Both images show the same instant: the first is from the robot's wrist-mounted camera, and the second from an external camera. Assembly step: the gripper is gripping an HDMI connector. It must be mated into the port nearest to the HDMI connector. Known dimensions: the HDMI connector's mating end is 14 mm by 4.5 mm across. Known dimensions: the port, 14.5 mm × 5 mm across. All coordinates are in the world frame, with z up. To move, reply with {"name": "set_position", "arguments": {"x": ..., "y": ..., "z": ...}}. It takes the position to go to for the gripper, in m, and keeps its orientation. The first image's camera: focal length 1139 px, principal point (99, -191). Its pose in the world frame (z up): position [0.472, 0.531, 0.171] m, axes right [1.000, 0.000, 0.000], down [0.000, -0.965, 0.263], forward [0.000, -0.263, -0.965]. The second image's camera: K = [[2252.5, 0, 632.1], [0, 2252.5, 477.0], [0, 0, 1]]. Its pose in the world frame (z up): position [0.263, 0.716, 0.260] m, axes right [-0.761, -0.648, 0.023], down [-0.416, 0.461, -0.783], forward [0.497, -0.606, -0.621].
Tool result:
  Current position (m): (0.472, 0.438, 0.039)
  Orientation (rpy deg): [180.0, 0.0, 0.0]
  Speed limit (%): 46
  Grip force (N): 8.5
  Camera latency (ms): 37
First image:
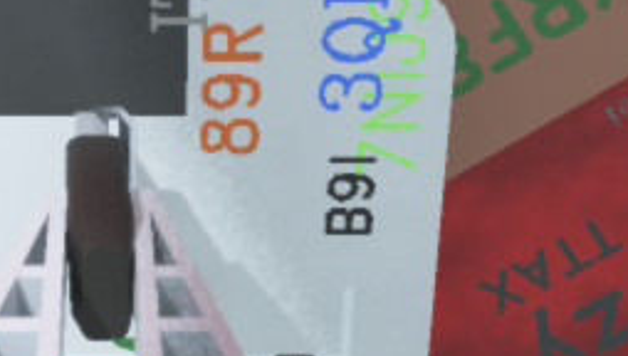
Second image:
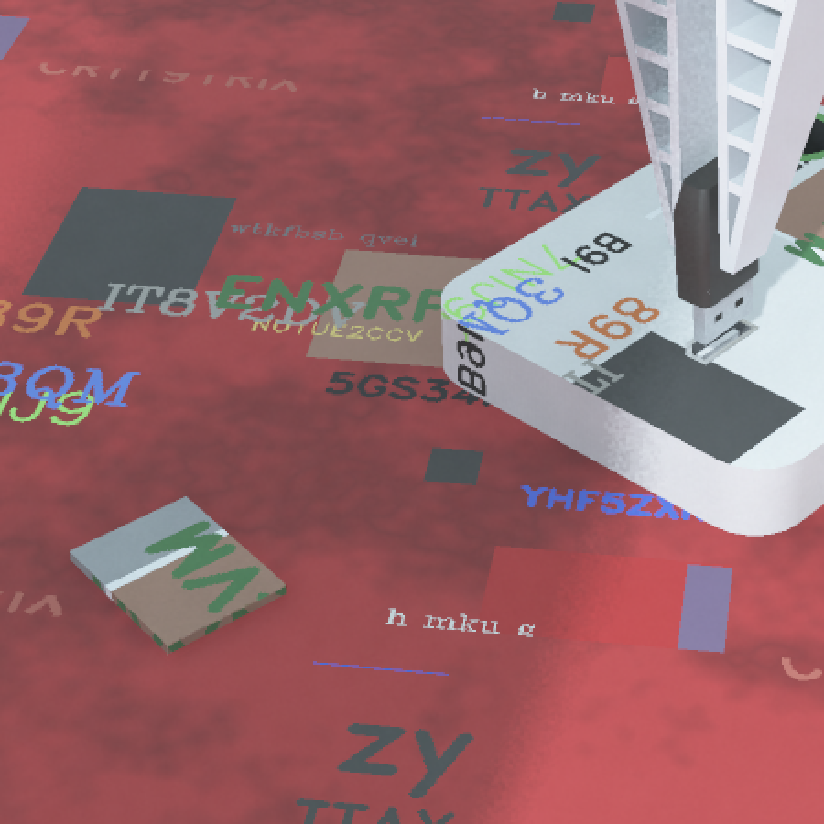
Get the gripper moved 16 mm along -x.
{"name": "set_position", "arguments": {"x": 0.456, "y": 0.438, "z": 0.039}}
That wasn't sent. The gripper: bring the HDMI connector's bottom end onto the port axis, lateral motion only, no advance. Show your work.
Now at (0.472, 0.438, 0.039)
Move by (0.004, -0.004, 0.000)
x: 0.472 + 0.004 = 0.476
y: 0.438 - 0.004 = 0.434
z: 0.039 + 0.000 = 0.039
So: {"name": "set_position", "arguments": {"x": 0.476, "y": 0.434, "z": 0.039}}
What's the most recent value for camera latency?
37 ms
